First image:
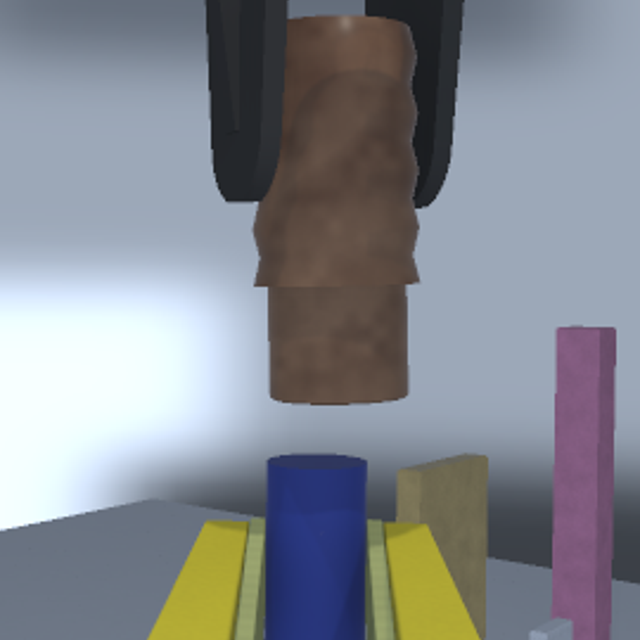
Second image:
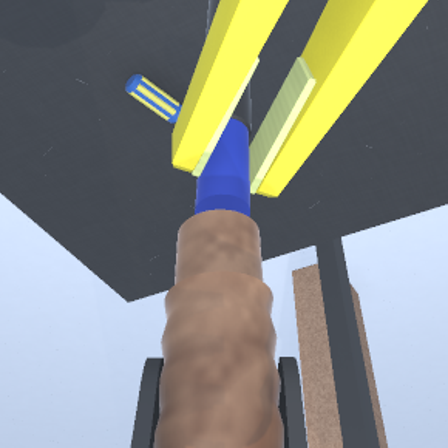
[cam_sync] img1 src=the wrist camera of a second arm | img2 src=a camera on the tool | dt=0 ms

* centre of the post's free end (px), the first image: [316, 461]
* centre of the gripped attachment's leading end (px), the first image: [339, 396]
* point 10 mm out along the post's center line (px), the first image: [317, 381]
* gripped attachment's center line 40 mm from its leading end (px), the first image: [332, 63]
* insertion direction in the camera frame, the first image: [-0.01, 1.00, 0.03]
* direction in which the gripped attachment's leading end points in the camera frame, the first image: [0.02, 1.00, 0.04]
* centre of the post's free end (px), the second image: [222, 212]
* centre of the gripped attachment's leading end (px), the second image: [218, 234]
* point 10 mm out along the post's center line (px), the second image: [221, 254]
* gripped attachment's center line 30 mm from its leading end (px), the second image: [219, 409]
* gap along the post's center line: 8 mm
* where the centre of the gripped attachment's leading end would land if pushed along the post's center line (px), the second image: [219, 198]
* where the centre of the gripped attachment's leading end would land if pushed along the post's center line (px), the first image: [338, 466]
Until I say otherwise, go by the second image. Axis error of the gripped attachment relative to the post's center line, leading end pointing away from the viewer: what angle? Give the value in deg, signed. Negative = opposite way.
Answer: 0
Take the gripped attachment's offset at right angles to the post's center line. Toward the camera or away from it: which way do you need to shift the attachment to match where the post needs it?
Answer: Away
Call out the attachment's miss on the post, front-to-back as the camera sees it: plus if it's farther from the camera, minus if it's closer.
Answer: -5 mm
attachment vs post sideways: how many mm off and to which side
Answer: 1 mm, left
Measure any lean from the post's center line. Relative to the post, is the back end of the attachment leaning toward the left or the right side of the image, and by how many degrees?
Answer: Toward the right side, 2 degrees
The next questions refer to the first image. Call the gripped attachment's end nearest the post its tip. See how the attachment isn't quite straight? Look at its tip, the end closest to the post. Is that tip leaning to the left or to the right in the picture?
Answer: Right
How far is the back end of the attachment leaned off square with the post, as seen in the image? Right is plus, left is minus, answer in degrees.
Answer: -2°
